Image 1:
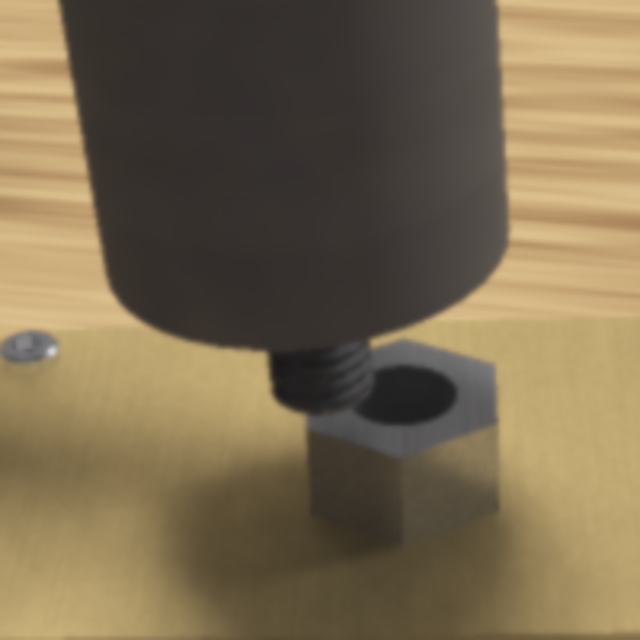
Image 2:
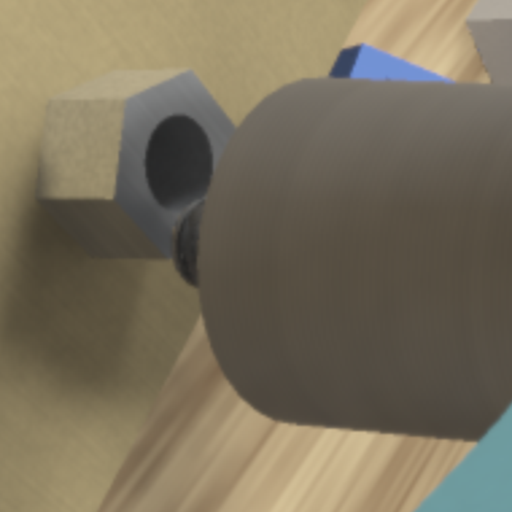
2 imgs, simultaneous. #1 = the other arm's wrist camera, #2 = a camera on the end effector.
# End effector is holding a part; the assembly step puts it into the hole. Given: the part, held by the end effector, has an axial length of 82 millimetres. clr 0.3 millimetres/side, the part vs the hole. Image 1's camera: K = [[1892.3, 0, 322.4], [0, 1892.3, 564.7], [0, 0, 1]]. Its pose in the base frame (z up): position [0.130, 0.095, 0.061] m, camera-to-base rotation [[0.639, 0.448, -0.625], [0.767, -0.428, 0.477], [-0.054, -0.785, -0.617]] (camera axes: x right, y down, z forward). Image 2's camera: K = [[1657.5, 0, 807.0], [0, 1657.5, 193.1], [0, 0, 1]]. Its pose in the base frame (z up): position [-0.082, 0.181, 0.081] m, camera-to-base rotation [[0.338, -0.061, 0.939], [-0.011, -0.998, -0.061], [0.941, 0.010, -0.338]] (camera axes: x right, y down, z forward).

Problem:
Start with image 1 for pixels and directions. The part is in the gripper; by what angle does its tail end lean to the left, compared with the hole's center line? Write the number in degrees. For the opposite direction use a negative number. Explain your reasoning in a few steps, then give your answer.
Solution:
Tip at (322, 388)
20 mm back along its center line: (295, 146)
If it were straight, that would be at (307, 145)
The difference has a component of 11.7 px to the left
At about 14.43 px/mm, that's 11.7 / 14.43 = 0.8 mm
Its tail end leans asin(0.8 / 20) = 2° that way, so its tip points to the right
Answer: 2

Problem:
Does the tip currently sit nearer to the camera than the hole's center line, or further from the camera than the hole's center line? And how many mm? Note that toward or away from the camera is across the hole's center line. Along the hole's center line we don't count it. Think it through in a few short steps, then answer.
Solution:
Image 1: tip at (322, 388), hole at (402, 394)
Image 2: tip at (200, 242), hole at (179, 163)
Let g be the gap along the axis, d the offset away from image 1's camera, and s the offset to the right in image 1
s ≈ -6.1 mm
In image 1 it looks 0.7 mm out along the axis: 0.84 g + 0.55 d + 0.01 s = 0.7
In image 2 it looks 1.7 mm out along the axis: 0.76 g - 0.52 d + 0.39 s = 1.7
Solving: g = 3.1 mm, d = -3.3 mm
Answer: nearer, 3.3 mm

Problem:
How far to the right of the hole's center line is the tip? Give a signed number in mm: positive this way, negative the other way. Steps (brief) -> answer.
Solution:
Tip at (322, 388), hole at (402, 394)
Gap along the axis ≈ 3.1 mm
Pushed straight in, it lands at (324, 422)
Its miss has a component of 78.8 px to the left
Scale that way ≈ 12.92 px/mm
Offset = 78.8 / 12.92 = 6.1 mm
Answer: -6.1

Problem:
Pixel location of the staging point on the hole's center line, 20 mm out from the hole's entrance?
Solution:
(394, 160)

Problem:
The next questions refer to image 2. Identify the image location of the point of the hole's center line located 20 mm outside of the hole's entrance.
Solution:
(374, 164)

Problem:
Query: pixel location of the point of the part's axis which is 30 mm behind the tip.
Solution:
(500, 262)

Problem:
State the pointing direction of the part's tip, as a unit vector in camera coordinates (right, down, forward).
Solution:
[-0.93, -0.04, 0.36]

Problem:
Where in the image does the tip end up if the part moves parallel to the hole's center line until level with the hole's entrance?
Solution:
(172, 242)

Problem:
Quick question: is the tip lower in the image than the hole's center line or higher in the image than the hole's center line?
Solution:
lower

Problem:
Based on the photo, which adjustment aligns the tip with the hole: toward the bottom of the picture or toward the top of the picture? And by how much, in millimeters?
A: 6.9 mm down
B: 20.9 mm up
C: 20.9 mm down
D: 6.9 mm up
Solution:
D

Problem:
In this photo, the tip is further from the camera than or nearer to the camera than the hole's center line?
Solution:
nearer

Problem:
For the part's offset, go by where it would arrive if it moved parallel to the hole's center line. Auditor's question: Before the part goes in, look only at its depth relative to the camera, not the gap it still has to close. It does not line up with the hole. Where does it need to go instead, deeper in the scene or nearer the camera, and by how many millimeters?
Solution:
Deeper in the scene, 0.8 mm
